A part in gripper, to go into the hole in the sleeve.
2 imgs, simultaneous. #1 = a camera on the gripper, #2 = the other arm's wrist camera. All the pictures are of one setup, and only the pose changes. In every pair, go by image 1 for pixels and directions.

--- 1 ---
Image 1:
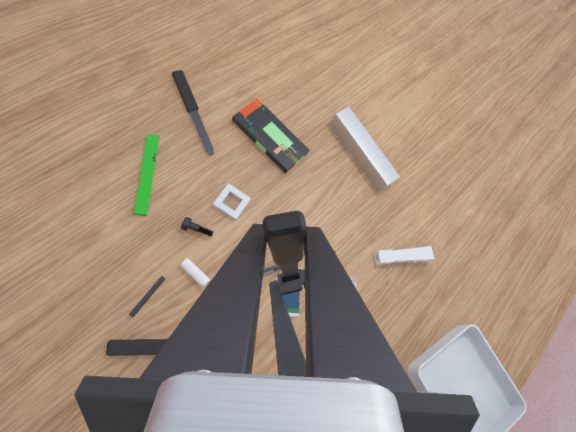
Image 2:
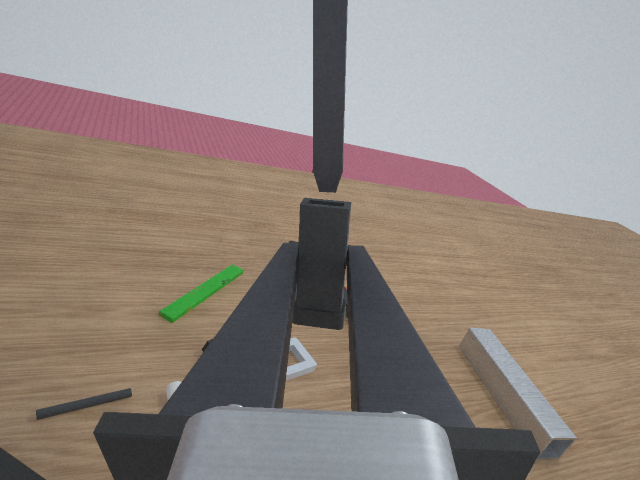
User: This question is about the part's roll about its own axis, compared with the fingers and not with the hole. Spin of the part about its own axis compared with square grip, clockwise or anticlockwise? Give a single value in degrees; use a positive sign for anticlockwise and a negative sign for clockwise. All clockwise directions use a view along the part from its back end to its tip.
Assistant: 12.9
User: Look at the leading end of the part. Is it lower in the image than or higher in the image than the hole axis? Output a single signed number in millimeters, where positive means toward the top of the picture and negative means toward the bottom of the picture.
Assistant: 2
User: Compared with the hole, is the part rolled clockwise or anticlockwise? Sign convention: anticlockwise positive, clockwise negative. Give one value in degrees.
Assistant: -3.5
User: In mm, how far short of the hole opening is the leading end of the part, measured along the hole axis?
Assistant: 4 mm

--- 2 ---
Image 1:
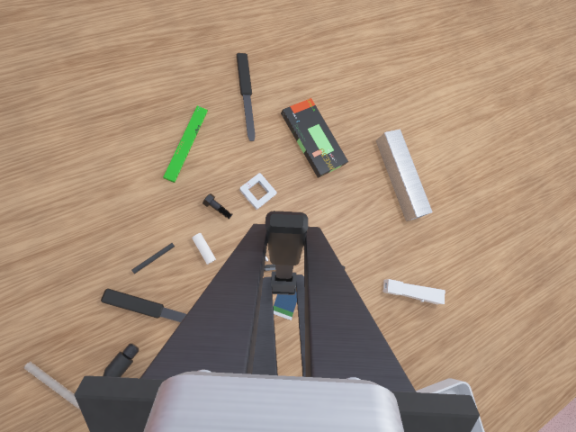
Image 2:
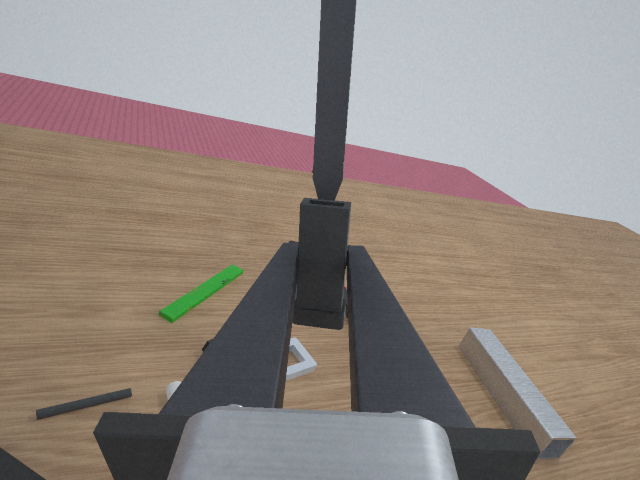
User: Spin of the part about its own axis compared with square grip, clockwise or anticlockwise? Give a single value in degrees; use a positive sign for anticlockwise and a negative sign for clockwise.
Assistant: 0.0
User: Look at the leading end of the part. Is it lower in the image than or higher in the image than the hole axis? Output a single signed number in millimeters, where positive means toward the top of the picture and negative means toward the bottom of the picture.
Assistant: 0
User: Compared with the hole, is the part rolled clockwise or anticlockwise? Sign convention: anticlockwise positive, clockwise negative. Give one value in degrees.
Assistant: 0.0
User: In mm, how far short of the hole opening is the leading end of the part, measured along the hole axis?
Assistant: 1 mm

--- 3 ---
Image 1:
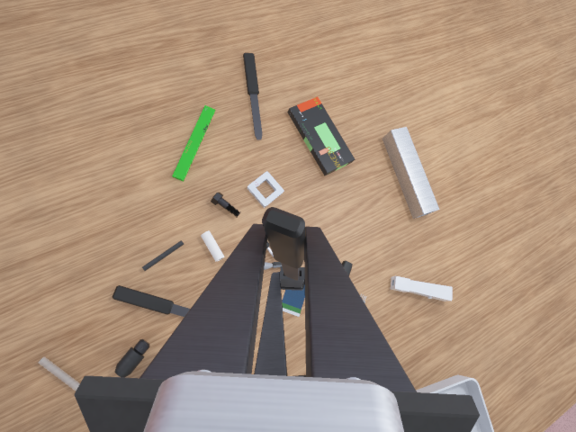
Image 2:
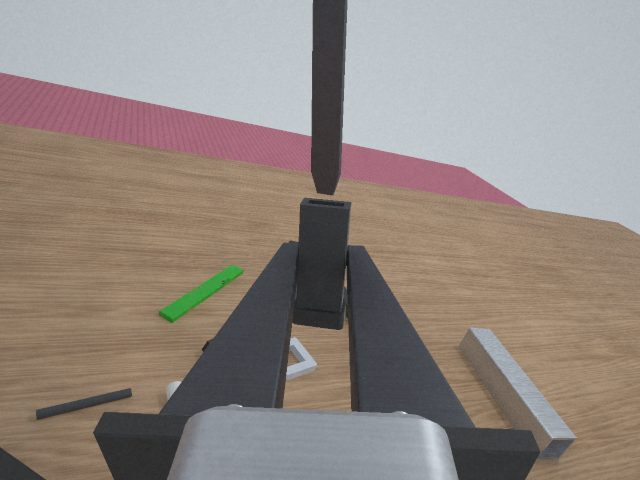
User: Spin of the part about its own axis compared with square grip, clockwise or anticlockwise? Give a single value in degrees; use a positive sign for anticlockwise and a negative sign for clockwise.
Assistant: -19.7
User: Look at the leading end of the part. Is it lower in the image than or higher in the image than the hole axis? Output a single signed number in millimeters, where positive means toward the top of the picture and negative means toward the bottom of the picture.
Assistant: -5
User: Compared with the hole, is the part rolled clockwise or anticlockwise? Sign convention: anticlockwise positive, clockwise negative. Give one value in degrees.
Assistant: -19.7
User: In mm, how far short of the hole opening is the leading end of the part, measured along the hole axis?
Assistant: 5 mm

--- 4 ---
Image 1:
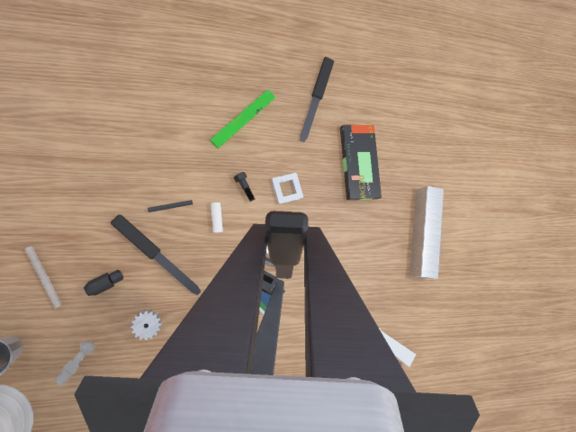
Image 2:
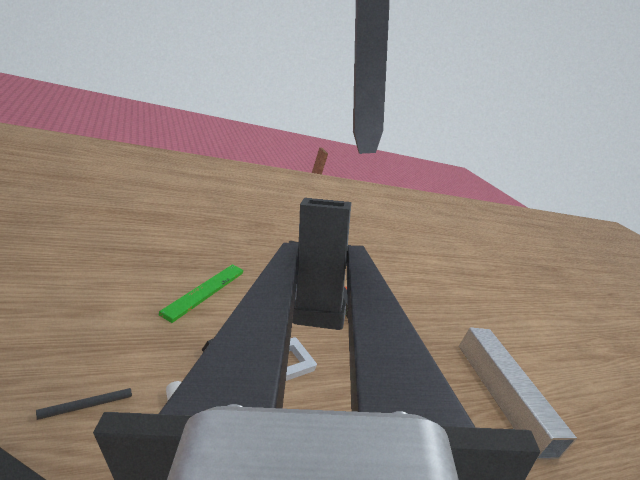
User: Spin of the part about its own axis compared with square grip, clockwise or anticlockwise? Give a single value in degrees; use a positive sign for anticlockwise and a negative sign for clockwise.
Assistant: 0.0
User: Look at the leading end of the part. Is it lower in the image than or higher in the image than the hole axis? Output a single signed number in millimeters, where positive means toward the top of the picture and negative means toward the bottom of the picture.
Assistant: -3
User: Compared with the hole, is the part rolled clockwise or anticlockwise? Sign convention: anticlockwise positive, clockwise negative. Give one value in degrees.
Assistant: 24.7
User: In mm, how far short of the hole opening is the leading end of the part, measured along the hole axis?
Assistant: 20 mm

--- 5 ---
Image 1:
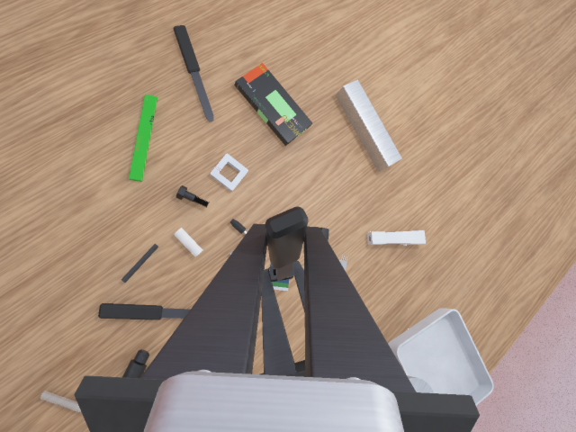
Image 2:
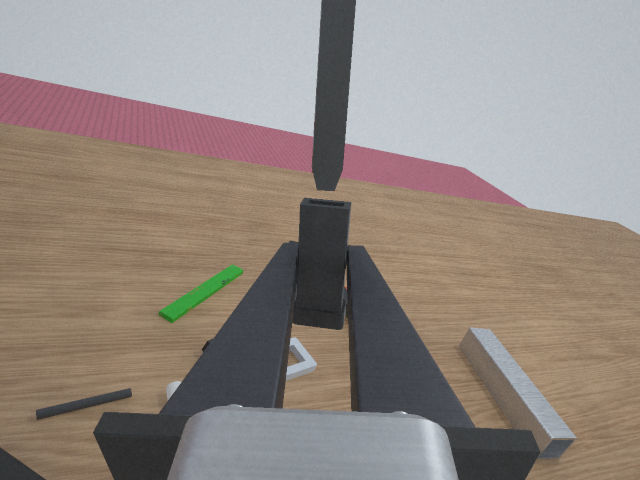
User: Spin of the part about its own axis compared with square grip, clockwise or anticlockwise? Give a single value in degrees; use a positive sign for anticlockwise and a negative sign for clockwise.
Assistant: 27.8
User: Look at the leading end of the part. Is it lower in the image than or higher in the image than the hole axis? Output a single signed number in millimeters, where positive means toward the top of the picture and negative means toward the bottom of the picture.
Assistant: -5
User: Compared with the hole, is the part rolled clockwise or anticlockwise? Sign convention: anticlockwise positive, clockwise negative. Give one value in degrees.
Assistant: 15.4
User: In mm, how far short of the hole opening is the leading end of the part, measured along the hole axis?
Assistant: 7 mm
